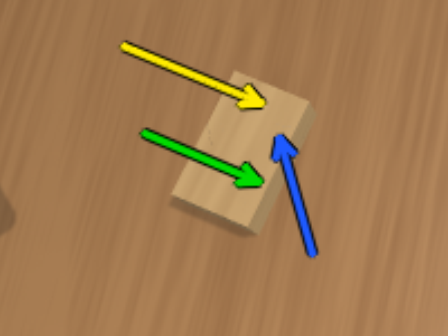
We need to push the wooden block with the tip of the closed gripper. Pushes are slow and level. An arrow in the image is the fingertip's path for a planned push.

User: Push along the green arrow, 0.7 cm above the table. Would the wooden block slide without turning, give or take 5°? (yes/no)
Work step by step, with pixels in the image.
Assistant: The push goes from [144, 133] to [258, 181].
In the image, it goes mostly right.
The center of mass is at [246, 153].
The push's line passes below the center of mass.
Pushing right, below the center of mass, turns it counterclockwise.
Answer: no
